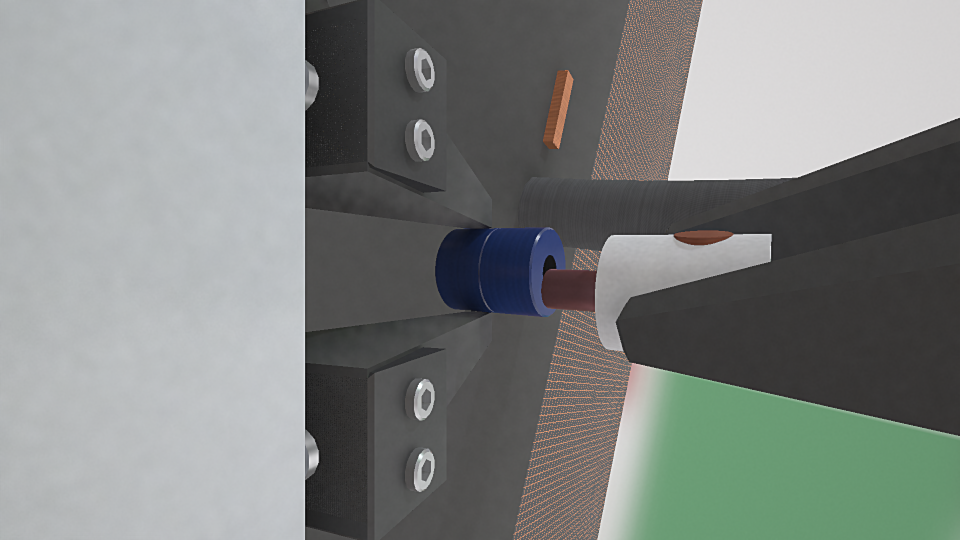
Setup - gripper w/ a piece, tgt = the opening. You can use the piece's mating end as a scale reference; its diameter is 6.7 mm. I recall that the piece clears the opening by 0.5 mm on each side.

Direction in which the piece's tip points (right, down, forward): [-0.86, -0.03, 0.52]
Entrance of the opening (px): (549, 272)
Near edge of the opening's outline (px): (542, 271)
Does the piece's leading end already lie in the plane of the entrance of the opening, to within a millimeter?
No
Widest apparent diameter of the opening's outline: 35 px
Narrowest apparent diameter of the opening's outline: 14 px
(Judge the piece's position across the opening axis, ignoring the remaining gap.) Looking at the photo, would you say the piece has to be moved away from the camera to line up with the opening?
Yes
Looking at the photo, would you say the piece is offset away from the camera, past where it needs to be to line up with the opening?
No
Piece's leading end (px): (548, 288)
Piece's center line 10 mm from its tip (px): (607, 291)
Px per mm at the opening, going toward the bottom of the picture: 4.6
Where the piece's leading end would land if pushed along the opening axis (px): (502, 286)
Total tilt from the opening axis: 0°
